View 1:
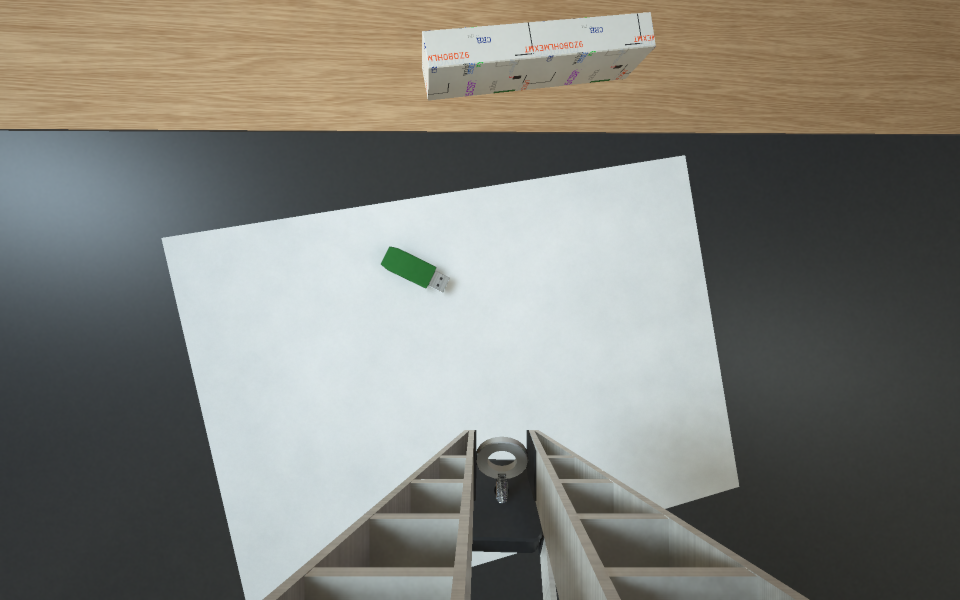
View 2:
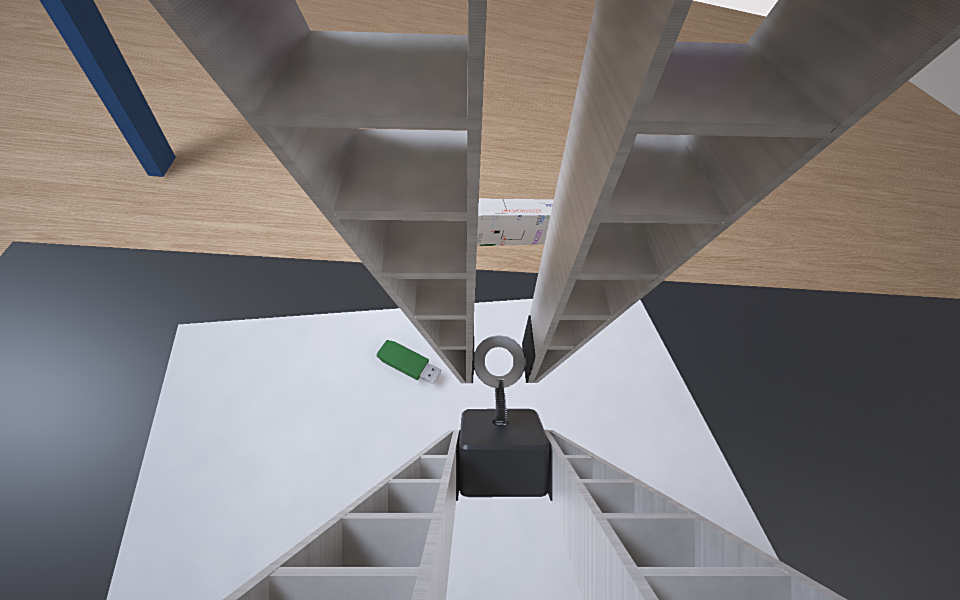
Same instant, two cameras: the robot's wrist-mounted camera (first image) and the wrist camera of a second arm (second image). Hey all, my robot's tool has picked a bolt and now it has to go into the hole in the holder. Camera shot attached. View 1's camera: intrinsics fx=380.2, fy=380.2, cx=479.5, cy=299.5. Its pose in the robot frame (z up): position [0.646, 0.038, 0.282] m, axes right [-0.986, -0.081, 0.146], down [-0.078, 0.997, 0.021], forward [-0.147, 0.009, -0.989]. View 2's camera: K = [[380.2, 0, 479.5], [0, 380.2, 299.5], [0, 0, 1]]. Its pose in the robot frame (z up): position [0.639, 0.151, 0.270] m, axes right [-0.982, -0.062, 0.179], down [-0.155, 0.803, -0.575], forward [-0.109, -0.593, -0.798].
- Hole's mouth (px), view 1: [501, 489]
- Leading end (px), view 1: [501, 498]
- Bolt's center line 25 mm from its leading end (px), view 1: [501, 448]
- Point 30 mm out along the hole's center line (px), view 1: [504, 454]
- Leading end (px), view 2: [501, 424]
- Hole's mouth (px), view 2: [500, 421]
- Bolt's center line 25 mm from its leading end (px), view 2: [498, 347]
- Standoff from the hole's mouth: 0.8 mm
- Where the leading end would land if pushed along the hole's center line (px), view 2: [501, 426]
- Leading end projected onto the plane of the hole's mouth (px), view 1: [501, 499]
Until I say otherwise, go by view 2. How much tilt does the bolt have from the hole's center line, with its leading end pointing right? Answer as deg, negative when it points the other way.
3
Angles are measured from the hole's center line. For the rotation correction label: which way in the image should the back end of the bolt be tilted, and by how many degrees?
Right, 3°
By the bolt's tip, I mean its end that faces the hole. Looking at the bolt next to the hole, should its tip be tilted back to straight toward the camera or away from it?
Its tip should be tilted back away from the camera.
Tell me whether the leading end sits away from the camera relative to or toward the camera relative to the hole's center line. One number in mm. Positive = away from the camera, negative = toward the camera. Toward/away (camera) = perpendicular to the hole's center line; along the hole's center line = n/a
-3.4
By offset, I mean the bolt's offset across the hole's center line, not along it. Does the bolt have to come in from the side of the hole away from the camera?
No
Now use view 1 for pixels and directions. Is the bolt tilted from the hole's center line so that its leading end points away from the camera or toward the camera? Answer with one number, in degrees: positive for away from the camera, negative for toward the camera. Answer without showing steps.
-18
